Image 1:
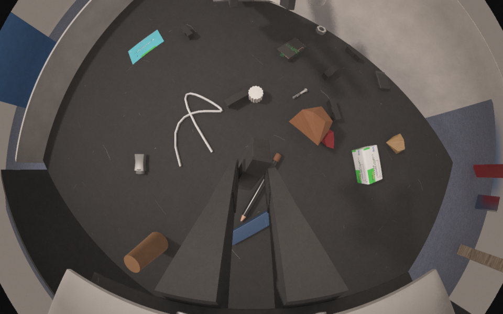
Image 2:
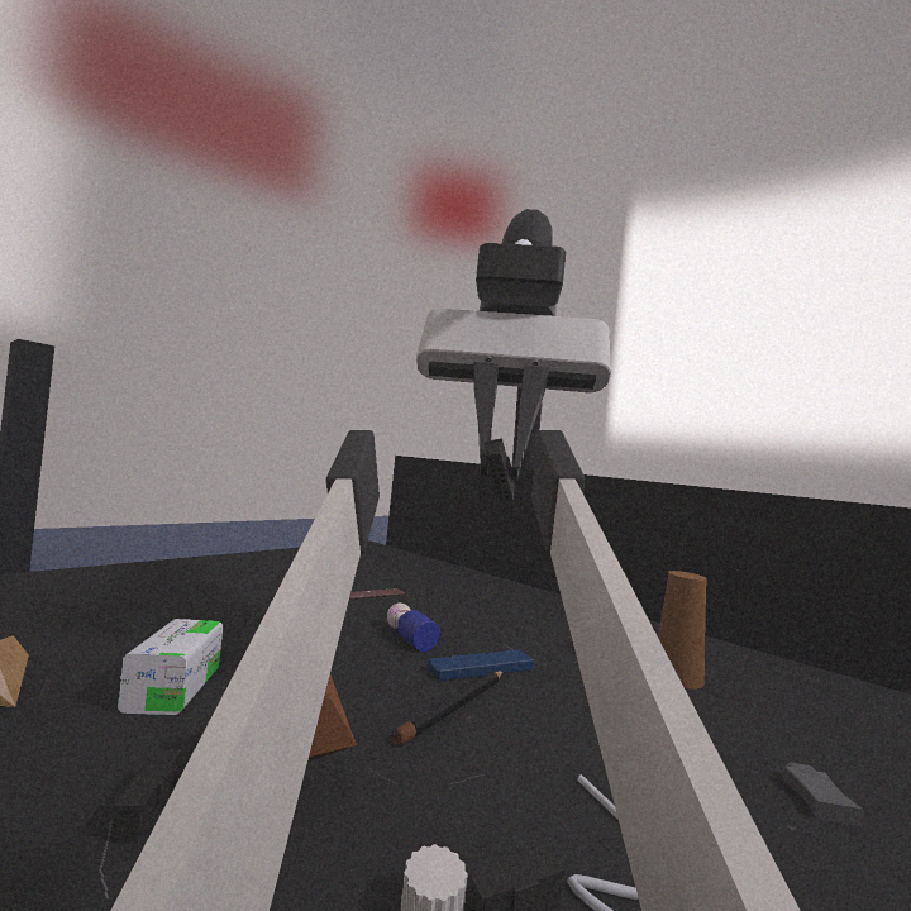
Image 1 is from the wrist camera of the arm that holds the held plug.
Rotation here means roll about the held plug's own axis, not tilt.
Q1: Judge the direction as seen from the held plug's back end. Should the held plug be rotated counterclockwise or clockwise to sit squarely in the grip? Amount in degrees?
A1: counterclockwise, 18.1°
